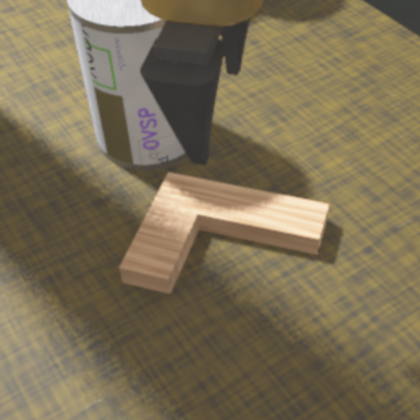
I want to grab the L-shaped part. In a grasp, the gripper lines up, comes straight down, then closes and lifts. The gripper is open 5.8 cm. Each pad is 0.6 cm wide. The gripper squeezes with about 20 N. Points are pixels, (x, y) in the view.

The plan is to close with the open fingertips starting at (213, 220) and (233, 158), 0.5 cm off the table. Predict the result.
A finger hits the L-shaped part on the way in.
